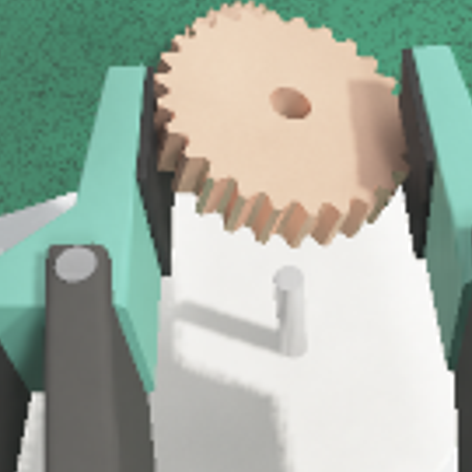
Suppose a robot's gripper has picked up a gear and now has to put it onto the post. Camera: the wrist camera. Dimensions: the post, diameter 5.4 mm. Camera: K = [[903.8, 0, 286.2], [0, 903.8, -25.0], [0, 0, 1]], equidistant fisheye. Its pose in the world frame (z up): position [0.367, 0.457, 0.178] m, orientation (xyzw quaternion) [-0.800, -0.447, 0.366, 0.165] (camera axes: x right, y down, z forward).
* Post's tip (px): x=288, y=278
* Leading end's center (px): x=274, y=139
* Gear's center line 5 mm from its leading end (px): x=284, y=115
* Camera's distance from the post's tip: 16.1 cm
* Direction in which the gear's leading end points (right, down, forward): [-0.29, 0.76, 0.58]
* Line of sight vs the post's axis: 33.6 degrees
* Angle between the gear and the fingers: 88.8 degrees
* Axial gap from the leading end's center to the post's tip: 40 mm
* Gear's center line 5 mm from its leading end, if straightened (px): x=272, y=114
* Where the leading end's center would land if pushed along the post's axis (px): x=286, y=292
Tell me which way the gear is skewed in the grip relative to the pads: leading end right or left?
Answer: Left
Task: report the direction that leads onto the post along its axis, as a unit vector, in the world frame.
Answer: [0.04, -0.44, -0.90]
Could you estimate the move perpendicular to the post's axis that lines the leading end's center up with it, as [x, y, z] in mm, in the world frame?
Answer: [-2.7, 1.1, -0.7]
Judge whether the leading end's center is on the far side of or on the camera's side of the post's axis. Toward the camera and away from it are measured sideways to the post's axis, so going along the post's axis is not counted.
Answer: Camera's side
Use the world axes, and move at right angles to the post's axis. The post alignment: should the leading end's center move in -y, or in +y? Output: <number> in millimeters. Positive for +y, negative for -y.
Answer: +1
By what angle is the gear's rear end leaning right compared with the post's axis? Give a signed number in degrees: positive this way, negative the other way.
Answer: +19.5
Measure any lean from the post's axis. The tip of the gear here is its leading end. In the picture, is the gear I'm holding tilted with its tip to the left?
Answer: Yes
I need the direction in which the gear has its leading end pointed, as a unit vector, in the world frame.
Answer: [-0.08, -0.70, -0.71]
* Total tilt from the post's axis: 19.6 degrees
